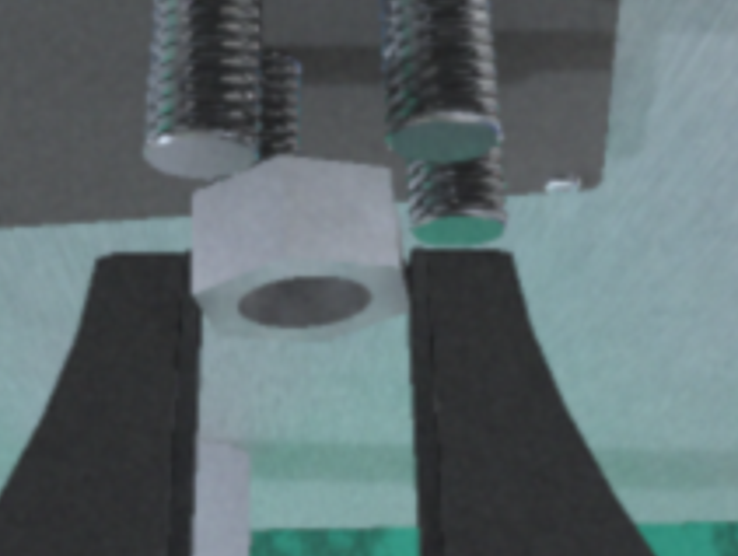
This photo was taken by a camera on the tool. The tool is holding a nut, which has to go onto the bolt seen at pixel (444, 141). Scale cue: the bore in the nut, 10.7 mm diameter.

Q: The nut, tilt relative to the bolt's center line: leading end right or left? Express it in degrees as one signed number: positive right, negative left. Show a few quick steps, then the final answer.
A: Leading end at [298, 201]
10 mm back along its center line: [306, 322]
If it were straight, that would be at [298, 326]
The difference has a component of 8.1 px right
At about 12.72 px/mm, that's 8.1 / 12.72 = 0.6 mm
Its rear end leans asin(0.6 / 10) = 3° that way, so its leading end points left
Final answer: -3
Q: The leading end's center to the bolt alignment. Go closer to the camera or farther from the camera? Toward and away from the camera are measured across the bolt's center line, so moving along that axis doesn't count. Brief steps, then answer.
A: Leading end at [298, 201], bolt at [444, 141]
Gap along the axis ≈ 3.7 mm
Pushed straight on, it lands at [298, 158]
Its miss has a component of 12.6 px farther from the camera
Scale that way ≈ 4.54 px/mm
Offset = 12.6 / 4.54 = 2.8 mm
Final answer: closer
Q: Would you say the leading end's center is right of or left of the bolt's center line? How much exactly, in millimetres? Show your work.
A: Leading end at [298, 201], bolt at [444, 141]
Gap along the axis ≈ 3.7 mm
Pushed straight on, it lands at [298, 158]
Its miss has a component of 146.0 px left
Scale that way ≈ 11.89 px/mm
Offset = 146.0 / 11.89 = 12.3 mm
Final answer: 12.3 mm left
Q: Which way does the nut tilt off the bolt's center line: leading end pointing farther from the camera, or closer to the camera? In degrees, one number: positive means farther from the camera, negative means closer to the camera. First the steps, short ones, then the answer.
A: If it were straight, the nut would be seen about 70° from end-on
It's seen about 65° from end-on
Its rear end leans 70 - 65 = 5° closer to the camera, so its leading end points farther from the camera
Final answer: 5
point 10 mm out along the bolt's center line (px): [452, 262]
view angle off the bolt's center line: 68°
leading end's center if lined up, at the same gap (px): [447, 185]
